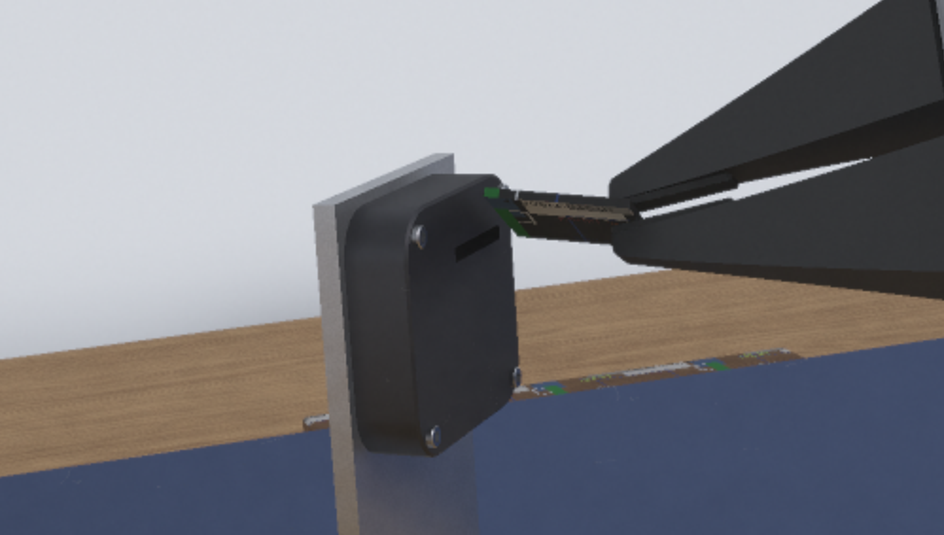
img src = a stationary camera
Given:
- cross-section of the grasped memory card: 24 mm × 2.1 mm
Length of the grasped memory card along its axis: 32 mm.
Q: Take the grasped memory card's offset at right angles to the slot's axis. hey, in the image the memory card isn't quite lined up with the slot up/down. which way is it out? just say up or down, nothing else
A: up
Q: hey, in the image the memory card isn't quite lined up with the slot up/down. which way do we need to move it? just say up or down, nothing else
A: down
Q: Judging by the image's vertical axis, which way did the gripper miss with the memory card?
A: Up
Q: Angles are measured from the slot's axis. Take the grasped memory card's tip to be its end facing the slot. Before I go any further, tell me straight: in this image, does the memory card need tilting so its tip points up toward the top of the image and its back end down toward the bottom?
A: No
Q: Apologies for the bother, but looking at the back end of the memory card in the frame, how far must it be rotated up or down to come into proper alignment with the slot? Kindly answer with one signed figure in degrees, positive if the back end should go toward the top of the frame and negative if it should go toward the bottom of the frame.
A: +4°
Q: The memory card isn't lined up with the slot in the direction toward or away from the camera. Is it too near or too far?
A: Too far
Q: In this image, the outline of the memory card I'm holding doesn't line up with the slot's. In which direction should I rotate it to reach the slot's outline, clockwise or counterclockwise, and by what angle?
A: Counterclockwise, 32°.
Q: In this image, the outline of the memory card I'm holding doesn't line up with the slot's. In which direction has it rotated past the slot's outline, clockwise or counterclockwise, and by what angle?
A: Clockwise, 32°.
